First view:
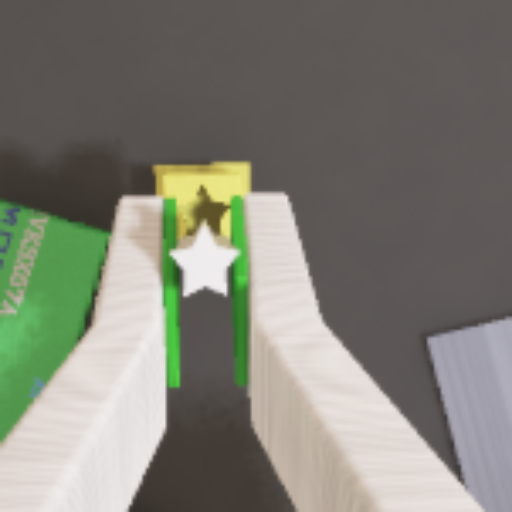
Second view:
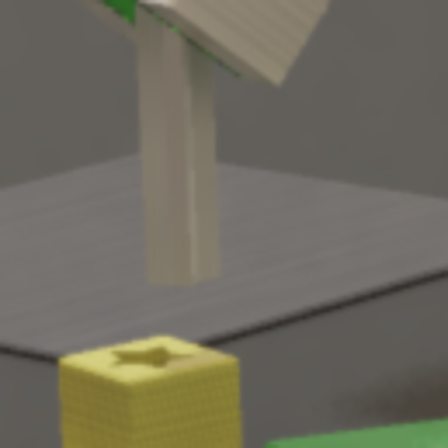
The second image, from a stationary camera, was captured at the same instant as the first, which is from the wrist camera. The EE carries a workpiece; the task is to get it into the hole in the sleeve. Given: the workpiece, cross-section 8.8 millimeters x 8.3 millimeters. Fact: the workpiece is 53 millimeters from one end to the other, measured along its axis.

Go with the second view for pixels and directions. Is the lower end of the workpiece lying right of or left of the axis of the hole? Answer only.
Right
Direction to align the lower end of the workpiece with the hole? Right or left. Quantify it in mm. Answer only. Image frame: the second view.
4.1 mm left
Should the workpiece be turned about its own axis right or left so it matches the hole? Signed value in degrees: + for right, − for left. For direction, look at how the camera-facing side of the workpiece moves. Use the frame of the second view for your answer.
0
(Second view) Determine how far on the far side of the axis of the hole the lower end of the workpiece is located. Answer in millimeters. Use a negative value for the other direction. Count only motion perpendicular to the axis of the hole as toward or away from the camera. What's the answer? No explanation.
2.9
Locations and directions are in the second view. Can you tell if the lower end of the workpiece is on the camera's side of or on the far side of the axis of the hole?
Far side
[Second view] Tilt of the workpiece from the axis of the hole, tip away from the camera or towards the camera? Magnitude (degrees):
0°
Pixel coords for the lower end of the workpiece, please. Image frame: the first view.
(204,246)
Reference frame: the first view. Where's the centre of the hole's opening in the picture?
(203,215)
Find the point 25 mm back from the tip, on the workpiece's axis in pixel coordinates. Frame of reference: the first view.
(204,253)
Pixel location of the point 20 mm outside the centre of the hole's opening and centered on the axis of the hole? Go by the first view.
(203,217)
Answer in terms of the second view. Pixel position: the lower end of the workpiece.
(180,278)
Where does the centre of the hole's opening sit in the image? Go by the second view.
(147,357)
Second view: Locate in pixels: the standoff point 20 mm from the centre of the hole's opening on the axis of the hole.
(140,185)
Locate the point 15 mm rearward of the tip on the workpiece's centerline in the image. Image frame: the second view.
(174,149)
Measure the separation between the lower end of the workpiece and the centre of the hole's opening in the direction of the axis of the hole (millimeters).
8.3
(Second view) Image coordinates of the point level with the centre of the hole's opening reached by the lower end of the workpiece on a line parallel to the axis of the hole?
(183,349)
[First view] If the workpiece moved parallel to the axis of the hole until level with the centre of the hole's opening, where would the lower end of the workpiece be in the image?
(204,244)
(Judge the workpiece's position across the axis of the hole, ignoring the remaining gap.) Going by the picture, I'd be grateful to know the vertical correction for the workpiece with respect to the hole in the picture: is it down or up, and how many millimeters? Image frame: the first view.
Up, 5.0 mm
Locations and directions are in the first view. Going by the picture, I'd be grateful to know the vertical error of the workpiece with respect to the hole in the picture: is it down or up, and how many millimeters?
Down, 5.0 mm
